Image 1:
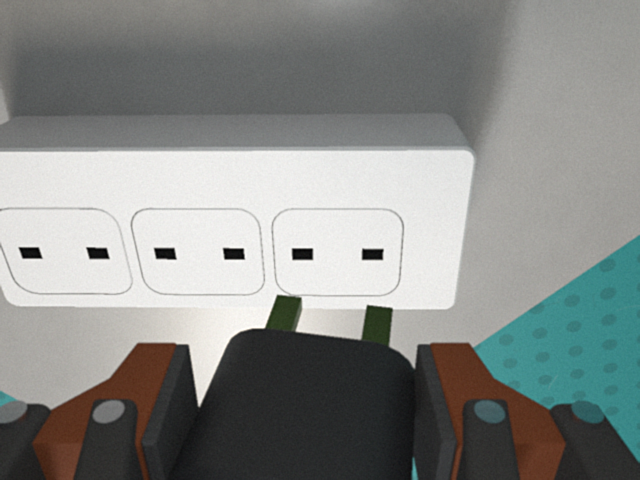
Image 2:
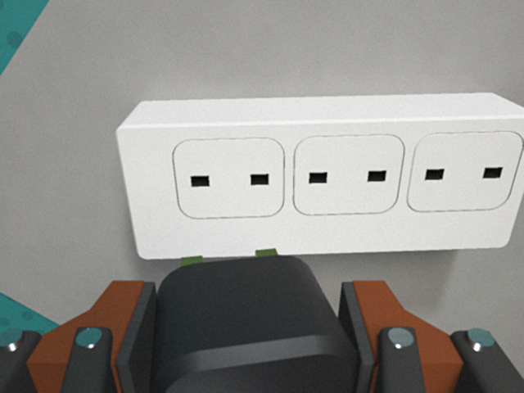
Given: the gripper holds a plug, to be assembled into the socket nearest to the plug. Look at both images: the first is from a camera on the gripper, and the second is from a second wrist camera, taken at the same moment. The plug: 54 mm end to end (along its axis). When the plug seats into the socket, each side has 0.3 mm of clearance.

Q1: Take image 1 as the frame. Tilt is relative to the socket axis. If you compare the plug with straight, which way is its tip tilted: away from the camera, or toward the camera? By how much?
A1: Toward the camera, 6 degrees

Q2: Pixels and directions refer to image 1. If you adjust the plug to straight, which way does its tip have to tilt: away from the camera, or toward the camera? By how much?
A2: Away from the camera, 6 degrees

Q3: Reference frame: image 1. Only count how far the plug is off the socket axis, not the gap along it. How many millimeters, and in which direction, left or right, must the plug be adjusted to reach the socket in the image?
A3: 0.7 mm, right

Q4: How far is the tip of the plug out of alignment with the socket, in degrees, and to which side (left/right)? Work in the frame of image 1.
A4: 8 degrees, right

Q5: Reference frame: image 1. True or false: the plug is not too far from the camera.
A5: True
